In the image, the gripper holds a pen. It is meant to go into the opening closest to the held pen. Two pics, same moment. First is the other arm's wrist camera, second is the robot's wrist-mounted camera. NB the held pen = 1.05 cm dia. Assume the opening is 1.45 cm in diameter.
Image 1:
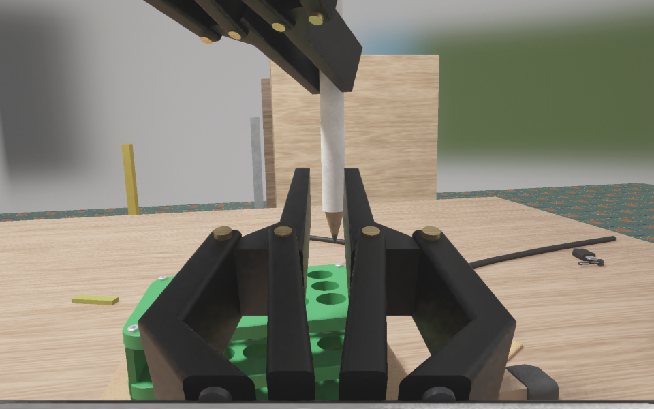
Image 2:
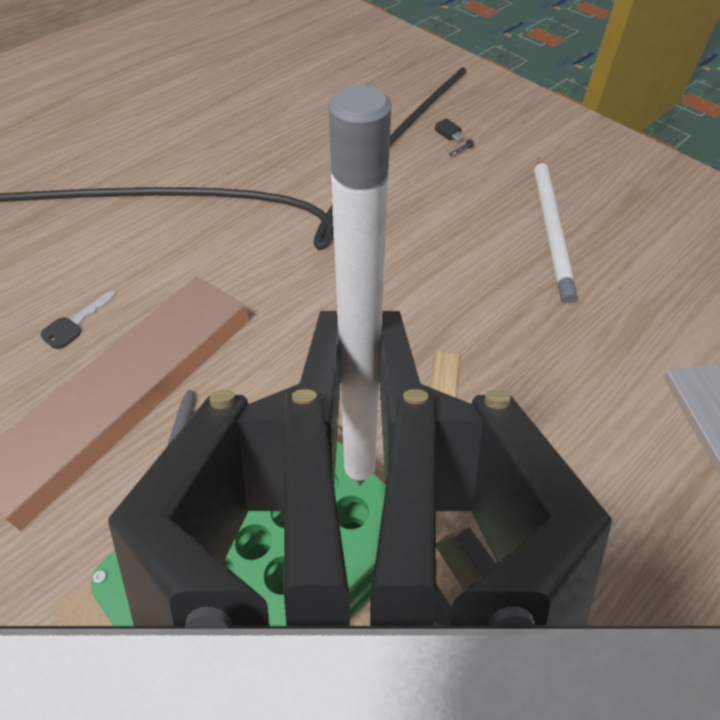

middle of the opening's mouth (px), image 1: (331, 298)
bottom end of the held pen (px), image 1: (334, 241)
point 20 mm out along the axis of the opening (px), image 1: (330, 258)
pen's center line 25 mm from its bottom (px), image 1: (333, 187)
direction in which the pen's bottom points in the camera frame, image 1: [0.02, 0.98, 0.18]
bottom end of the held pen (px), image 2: (359, 484)
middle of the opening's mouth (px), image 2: (351, 512)
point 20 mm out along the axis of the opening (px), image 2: (350, 491)
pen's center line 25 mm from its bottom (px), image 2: (359, 451)
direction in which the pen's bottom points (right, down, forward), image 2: [0.00, 0.59, 0.81]
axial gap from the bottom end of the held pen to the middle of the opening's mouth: 28.7 mm
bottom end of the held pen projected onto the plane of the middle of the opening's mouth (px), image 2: (359, 515)
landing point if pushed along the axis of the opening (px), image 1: (336, 301)

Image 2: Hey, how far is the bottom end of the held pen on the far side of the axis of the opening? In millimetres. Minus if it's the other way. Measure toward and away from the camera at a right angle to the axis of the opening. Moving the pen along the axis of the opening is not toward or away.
-1.3

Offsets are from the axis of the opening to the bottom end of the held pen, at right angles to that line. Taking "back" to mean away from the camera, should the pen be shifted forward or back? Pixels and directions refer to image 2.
back

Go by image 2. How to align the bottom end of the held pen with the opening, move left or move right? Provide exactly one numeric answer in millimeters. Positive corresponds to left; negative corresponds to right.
+3.5

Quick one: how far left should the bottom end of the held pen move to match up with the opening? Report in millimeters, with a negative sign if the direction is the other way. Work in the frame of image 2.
+3.5

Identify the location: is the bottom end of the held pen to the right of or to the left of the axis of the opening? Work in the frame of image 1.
right

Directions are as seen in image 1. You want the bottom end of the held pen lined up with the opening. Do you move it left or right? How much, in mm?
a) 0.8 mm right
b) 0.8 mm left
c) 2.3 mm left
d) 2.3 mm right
c
